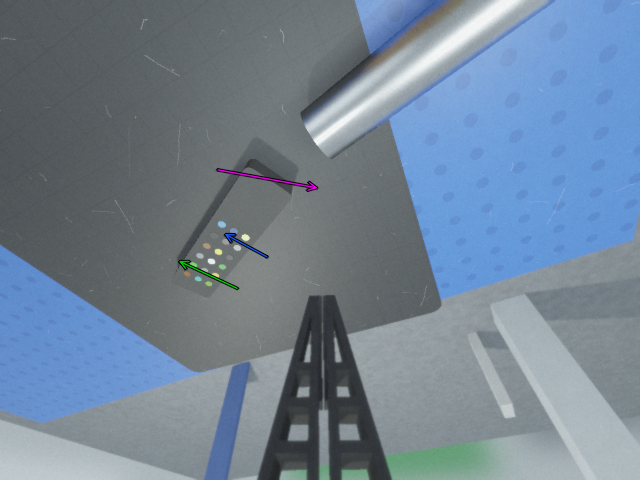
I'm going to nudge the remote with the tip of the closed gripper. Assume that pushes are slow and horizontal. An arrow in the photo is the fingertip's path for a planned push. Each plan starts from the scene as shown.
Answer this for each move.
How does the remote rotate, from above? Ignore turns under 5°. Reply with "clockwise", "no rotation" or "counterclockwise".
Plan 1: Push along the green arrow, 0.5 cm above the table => clockwise
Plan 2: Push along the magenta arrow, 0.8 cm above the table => clockwise
